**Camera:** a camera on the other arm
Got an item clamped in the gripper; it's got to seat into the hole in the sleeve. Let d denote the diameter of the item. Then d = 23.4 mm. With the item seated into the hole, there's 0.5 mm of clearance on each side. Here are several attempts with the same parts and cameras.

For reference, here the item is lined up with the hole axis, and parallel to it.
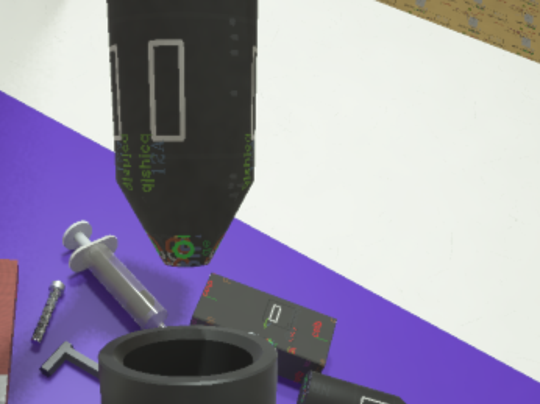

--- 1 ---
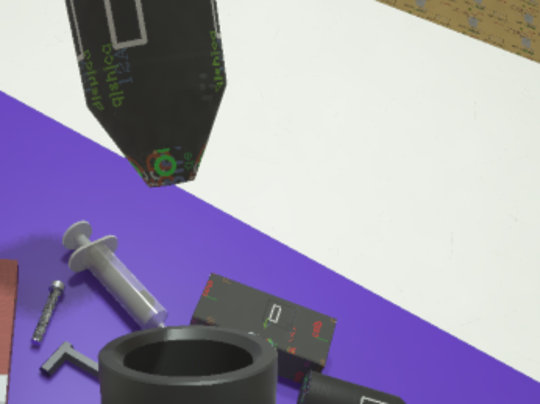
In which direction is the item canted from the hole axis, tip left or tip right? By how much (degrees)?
right, 9°
